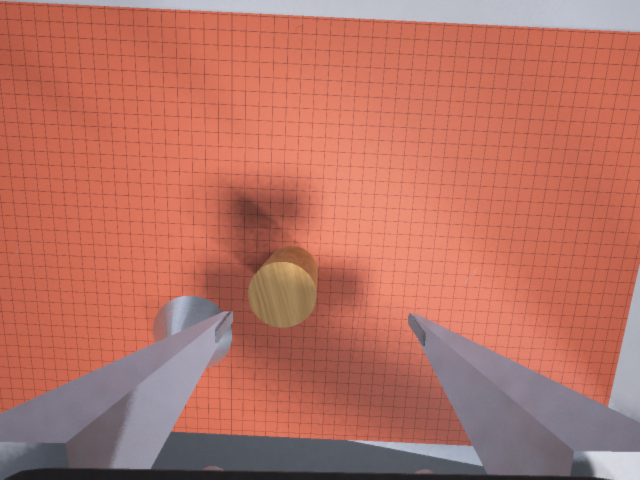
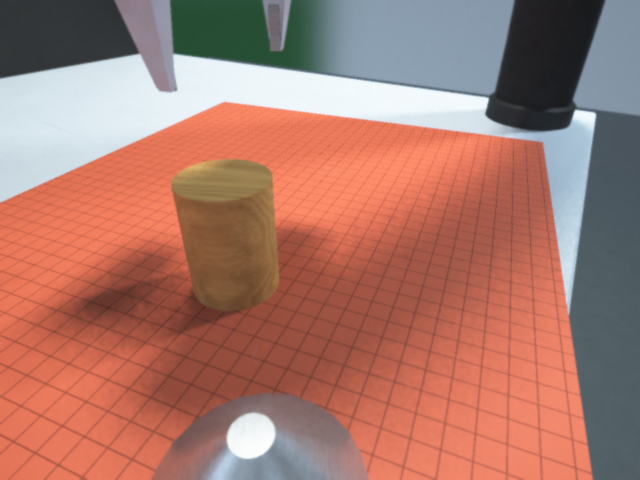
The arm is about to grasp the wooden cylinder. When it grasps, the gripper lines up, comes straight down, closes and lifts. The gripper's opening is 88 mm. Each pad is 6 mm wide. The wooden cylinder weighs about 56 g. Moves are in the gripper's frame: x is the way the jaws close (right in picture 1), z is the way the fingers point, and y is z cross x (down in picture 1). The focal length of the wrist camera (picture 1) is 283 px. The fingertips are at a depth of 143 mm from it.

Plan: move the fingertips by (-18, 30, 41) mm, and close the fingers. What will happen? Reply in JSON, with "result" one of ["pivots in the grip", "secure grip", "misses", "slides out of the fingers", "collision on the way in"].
{"result": "misses"}

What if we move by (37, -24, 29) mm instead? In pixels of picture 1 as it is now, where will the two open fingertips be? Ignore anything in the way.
(309, 257) and (458, 259)

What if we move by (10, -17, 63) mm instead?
(273, 257) and (396, 259)

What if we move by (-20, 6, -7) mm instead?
(188, 332) and (371, 335)

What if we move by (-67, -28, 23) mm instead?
(126, 252) and (280, 254)
